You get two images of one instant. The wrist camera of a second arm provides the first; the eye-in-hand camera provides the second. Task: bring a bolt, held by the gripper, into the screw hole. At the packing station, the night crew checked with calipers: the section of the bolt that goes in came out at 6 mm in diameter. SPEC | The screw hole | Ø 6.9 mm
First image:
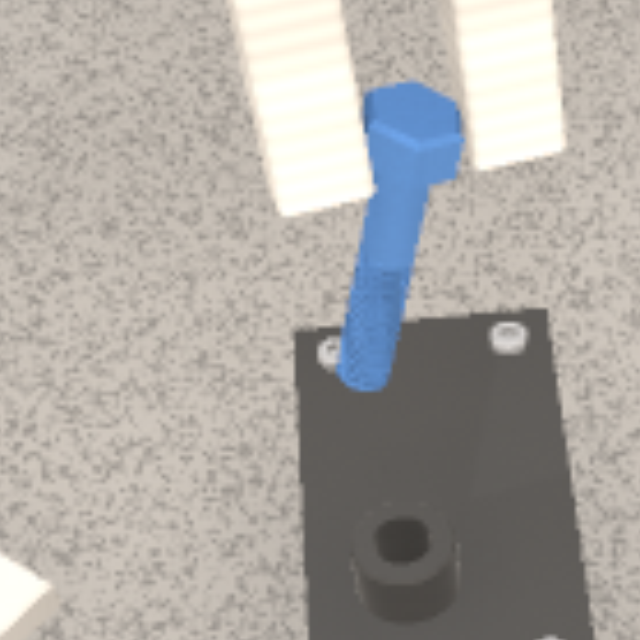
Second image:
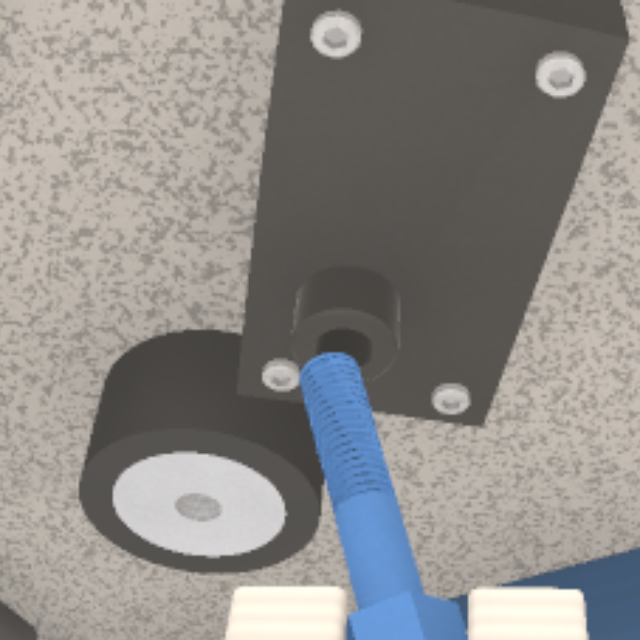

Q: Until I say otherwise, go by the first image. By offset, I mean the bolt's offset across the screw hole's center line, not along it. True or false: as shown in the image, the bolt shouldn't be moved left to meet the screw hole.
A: True
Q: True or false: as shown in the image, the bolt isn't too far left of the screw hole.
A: False
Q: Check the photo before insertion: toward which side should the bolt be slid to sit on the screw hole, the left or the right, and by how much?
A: The right, 1.4 mm
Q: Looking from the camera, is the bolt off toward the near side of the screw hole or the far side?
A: Far side
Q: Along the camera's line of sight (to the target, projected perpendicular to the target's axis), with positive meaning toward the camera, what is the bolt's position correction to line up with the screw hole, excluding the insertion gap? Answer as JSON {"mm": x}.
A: {"mm": 12.1}
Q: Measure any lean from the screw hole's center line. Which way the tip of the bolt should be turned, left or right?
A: It should be turned to the right.
